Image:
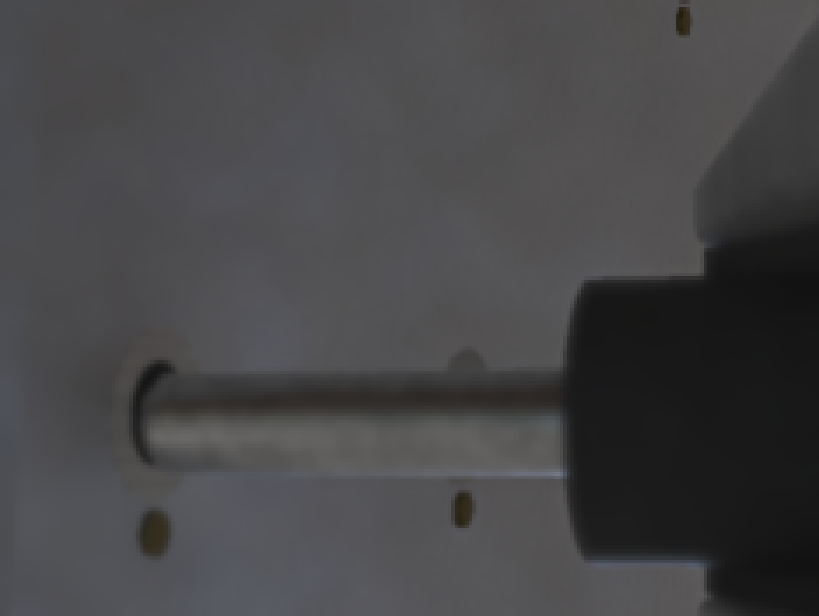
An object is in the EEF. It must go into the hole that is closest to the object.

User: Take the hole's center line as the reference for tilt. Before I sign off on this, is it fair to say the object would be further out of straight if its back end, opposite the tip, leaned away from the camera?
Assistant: Yes
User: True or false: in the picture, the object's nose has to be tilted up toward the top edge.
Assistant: True
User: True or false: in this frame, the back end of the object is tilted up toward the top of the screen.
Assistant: True
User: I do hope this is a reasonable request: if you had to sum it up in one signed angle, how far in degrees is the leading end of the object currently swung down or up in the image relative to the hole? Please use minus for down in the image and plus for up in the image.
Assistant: -3.9°
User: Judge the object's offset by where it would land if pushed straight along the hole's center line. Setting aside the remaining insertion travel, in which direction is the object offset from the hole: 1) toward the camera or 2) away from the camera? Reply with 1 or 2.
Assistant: 1
